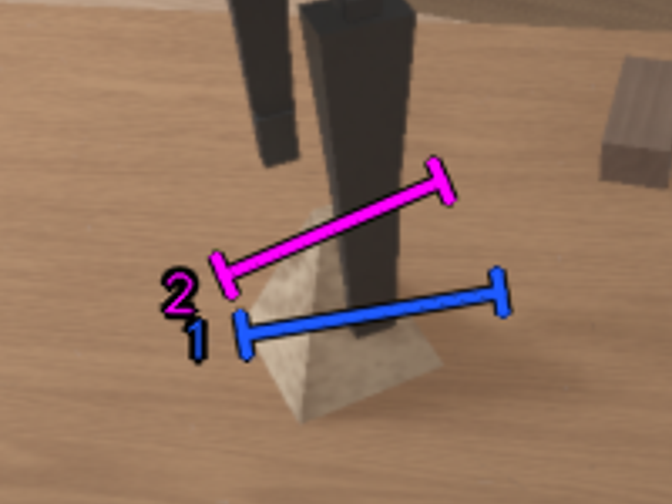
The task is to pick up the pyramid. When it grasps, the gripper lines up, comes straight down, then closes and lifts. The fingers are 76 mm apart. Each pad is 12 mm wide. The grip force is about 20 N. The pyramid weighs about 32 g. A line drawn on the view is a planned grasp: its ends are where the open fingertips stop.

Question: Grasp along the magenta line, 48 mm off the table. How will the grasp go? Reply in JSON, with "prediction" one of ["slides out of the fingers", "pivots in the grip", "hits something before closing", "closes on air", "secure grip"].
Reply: {"prediction": "secure grip"}
